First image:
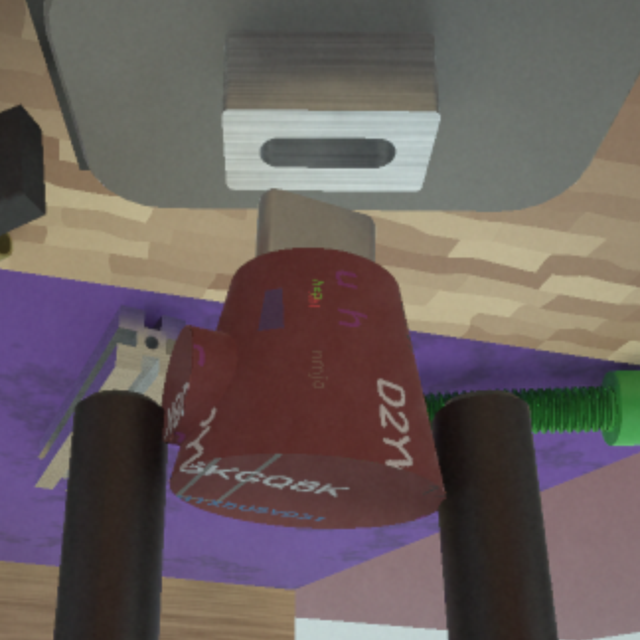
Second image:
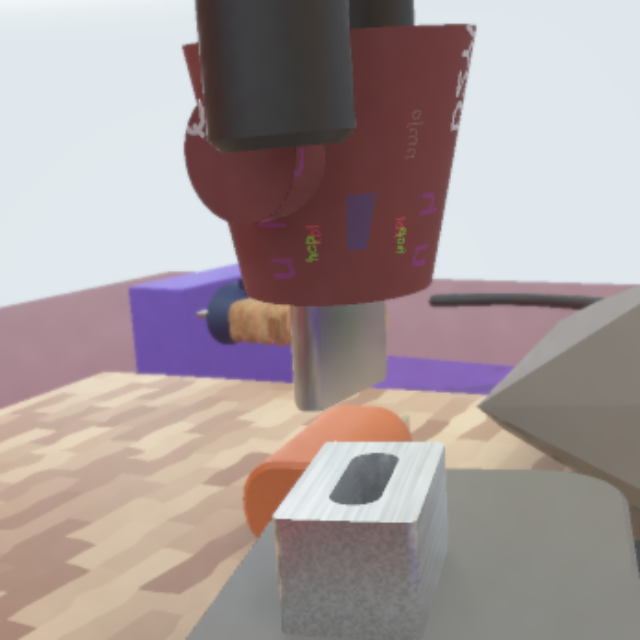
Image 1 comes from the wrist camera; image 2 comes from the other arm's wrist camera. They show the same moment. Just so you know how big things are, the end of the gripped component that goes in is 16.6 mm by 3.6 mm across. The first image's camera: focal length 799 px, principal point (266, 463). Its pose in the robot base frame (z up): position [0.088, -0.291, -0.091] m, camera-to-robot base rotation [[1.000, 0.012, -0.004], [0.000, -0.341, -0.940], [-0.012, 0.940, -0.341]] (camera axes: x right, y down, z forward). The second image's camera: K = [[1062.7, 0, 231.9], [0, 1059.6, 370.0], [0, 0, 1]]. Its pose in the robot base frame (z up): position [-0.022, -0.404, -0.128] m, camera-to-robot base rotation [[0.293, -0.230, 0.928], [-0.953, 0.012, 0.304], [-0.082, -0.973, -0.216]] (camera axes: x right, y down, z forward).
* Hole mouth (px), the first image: (327, 153)
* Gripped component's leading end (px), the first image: (318, 209)
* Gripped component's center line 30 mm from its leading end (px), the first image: (310, 422)
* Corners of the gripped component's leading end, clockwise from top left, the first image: (268, 185), (376, 217), (364, 231), (259, 201)
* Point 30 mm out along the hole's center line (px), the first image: (330, 346)
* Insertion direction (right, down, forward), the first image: [0.01, -0.94, 0.34]
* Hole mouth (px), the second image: (365, 477)
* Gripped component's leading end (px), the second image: (342, 392)
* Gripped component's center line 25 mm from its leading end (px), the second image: (334, 173)
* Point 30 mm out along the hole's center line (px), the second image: (351, 222)
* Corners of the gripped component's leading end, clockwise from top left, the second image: (292, 409), (365, 374), (389, 377), (318, 413)
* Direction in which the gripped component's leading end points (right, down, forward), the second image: [0.07, 0.96, 0.26]
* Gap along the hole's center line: 10.7 mm
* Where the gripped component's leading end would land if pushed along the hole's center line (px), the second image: (348, 480)
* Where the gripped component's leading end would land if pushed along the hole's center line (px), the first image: (317, 143)
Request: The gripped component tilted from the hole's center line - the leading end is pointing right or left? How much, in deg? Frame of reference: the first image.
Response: Right, 2 degrees
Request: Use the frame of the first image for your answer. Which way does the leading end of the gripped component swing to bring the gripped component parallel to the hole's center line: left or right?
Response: Left
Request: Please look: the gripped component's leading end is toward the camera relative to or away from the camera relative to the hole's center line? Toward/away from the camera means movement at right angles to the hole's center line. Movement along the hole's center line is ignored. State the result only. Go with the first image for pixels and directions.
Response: Toward
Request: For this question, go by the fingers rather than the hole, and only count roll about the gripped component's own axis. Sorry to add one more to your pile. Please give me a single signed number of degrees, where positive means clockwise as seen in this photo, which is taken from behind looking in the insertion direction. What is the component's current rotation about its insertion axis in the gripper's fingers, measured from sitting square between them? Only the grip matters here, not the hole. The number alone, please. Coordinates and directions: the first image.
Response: 21
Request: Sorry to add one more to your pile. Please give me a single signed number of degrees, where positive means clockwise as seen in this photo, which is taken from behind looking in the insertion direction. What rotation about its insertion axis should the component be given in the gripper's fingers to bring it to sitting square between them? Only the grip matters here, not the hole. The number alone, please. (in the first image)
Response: -21
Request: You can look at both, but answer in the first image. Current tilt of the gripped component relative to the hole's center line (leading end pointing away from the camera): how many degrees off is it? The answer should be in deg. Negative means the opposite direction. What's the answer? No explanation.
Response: -1
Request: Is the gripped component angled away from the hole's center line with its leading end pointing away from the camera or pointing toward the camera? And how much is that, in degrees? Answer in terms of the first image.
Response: Toward, 1 degree
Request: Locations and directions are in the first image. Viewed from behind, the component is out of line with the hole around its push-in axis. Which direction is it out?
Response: Clockwise
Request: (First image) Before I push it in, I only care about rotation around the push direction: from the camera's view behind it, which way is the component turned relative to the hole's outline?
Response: Clockwise
